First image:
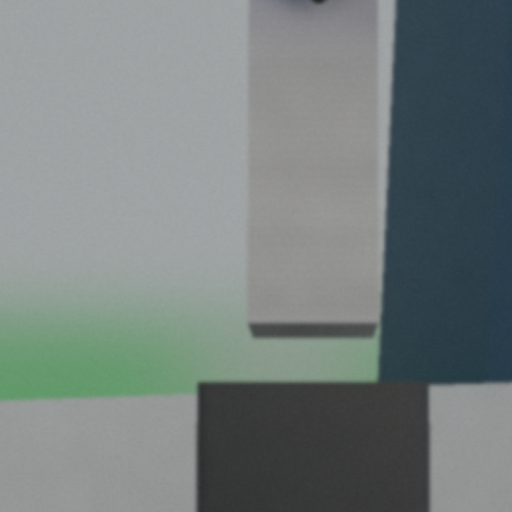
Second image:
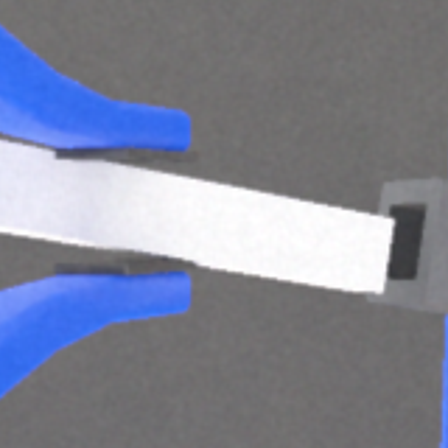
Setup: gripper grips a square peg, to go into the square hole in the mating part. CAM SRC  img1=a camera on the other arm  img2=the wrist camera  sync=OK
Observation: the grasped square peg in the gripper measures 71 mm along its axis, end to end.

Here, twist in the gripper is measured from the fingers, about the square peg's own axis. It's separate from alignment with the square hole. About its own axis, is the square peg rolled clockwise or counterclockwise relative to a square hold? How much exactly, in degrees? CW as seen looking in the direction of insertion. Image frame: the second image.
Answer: counterclockwise, 1.0°
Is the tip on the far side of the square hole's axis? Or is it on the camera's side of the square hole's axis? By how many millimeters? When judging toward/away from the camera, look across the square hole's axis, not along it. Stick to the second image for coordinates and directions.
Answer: 0 mm
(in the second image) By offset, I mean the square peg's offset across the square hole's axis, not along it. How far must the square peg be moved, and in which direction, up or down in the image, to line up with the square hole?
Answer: 2 mm up
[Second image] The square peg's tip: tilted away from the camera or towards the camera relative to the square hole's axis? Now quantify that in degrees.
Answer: 0.0°
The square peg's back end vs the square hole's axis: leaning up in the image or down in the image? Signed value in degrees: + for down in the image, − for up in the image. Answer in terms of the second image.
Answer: 0.1
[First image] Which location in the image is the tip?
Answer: (313, 330)
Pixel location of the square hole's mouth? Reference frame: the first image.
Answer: (313, 391)
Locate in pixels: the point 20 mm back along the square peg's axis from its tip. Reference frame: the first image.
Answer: (313, 47)
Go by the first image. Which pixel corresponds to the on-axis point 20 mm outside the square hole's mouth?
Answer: (313, 112)
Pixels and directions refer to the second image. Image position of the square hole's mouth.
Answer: (402, 241)
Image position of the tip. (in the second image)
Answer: (371, 255)
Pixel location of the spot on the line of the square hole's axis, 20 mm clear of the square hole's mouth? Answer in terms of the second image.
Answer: (250, 211)
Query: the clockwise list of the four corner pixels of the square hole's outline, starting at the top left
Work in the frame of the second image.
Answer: (390, 204), (427, 202), (415, 280), (379, 278)
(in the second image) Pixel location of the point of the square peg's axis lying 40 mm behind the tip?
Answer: (37, 193)
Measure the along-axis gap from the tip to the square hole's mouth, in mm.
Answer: 4 mm
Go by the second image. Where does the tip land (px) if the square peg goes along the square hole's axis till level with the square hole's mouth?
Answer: (399, 260)
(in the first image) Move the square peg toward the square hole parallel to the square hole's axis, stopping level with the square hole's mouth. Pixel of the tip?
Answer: (313, 388)
